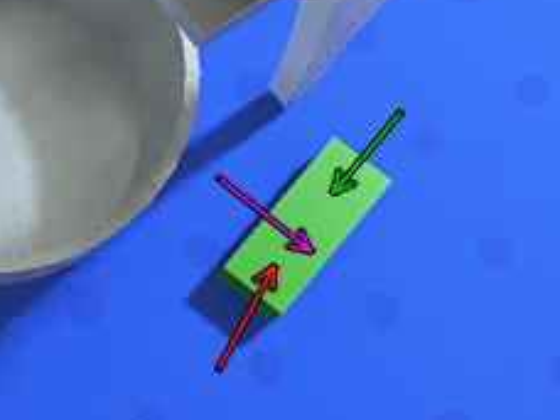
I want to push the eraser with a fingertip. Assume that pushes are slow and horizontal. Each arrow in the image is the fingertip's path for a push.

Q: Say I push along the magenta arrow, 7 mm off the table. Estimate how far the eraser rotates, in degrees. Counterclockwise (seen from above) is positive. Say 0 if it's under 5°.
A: 24
